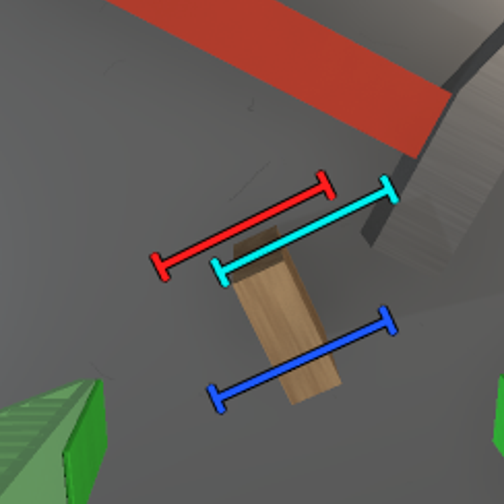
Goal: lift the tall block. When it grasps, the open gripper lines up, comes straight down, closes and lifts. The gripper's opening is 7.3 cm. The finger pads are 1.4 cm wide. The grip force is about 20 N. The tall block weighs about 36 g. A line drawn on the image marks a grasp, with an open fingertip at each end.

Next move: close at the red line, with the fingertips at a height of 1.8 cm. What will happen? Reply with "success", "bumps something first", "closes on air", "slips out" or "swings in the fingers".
success
